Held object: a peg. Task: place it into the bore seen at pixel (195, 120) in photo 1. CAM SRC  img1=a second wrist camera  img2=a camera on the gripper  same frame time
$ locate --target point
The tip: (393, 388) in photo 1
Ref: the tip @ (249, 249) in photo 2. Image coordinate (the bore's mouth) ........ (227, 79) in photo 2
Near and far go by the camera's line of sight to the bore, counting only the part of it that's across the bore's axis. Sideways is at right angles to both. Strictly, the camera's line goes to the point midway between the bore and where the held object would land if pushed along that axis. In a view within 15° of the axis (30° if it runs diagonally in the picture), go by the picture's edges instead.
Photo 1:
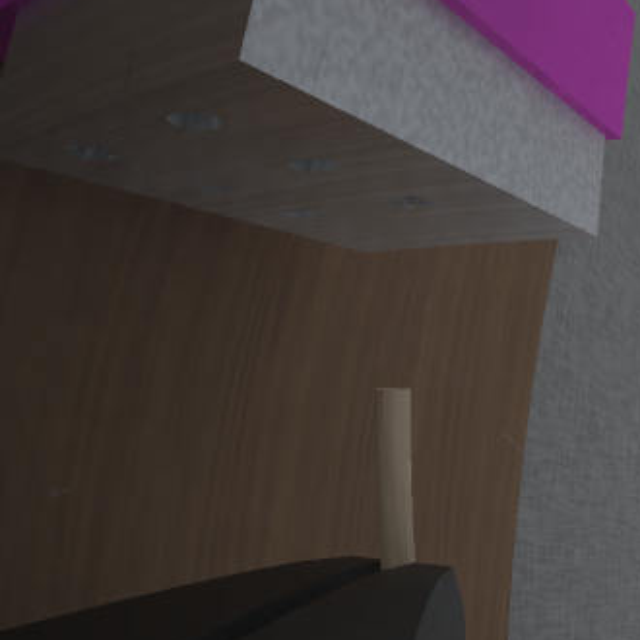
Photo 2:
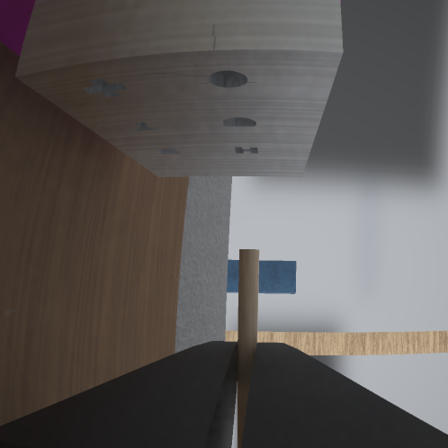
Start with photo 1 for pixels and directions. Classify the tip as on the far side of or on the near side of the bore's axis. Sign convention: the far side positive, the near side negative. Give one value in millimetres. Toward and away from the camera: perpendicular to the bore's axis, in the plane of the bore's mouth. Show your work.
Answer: Photo 1: tip at (393, 388), bore at (195, 120)
Photo 2: tip at (249, 249), bore at (227, 79)
Let g be the gap along the axis, d the offset away from photo 1's camera, and s the offset to the right in photo 1
s ≈ 26.0 mm
In photo 1 it looks 29.5 mm out along the axis: 0.96 g + 0.28 d - 0.04 s = 29.5
In photo 2 it looks 6.5 mm across the axis (right is positive): -0.58 d + 0.82 s = 6.5
Solving: g = 24.4 mm, d = 25.6 mm
Answer: 25.6

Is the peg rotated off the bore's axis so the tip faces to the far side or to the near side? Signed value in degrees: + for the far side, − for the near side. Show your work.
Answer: If it were straight, the peg would be seen about 89° from end-on
It's seen about 90° from end-on
Its tail end leans 90 - 89 = 1° to the far side, so its tip points to the near side
Answer: -1
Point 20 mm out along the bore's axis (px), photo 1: (170, 335)
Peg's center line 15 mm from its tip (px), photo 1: (394, 508)
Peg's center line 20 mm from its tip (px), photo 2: (247, 334)
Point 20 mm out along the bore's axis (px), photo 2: (222, 210)
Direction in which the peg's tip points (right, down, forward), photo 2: [0.03, -1.00, -0.04]
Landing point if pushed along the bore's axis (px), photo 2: (251, 146)
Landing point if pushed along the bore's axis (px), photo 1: (405, 195)

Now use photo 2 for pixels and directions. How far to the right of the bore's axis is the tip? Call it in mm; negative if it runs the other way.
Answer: 4.9

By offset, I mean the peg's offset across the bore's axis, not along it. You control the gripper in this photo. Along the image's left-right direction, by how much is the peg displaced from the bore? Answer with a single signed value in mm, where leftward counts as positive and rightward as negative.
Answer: -4.9 mm
